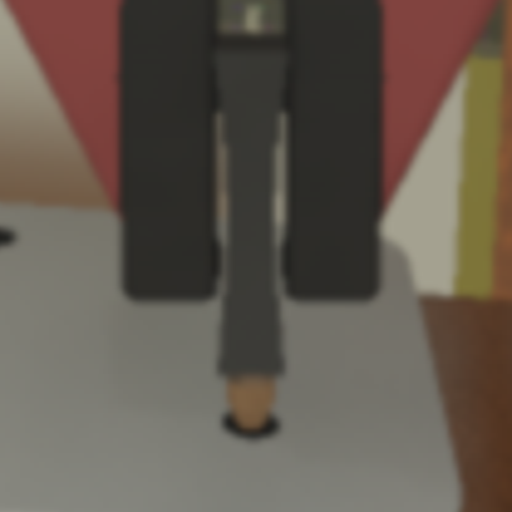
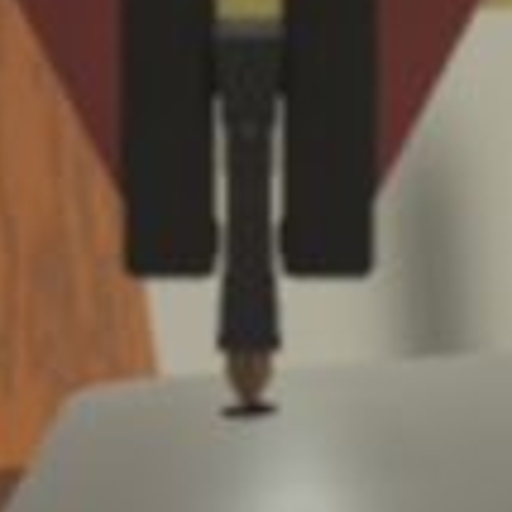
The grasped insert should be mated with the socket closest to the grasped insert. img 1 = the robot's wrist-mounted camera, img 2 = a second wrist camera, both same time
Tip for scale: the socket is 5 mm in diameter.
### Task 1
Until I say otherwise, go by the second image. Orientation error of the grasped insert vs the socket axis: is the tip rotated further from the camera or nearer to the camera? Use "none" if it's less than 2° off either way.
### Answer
Further
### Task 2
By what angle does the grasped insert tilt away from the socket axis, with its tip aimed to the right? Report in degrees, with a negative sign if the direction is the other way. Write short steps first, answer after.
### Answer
Tip at (248, 399)
30 mm back along its center line: (248, 56)
If it were straight, that would be at (221, 53)
The difference has a component of 26.1 px to the right
At about 12.17 px/mm, that's 26.1 / 12.17 = 2.1 mm
Its back end leans asin(2.1 / 30) = 4° that way, so its tip points to the left
Answer: -4
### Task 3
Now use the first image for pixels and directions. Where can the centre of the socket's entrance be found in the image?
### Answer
(250, 423)
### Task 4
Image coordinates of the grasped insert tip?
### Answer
(251, 424)
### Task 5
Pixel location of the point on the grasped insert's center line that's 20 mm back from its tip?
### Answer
(251, 196)
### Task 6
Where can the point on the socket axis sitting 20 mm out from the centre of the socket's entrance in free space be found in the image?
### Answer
(269, 211)
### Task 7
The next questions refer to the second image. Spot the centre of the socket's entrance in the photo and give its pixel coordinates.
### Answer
(249, 410)
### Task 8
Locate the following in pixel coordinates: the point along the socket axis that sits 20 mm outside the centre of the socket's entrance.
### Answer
(231, 181)
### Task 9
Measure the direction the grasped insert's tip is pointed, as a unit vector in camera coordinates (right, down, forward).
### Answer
[0.00, 0.95, 0.33]
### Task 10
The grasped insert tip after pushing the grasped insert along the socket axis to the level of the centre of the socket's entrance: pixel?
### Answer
(249, 406)
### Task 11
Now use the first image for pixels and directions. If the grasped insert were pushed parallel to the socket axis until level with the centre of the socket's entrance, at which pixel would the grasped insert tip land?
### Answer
(250, 431)
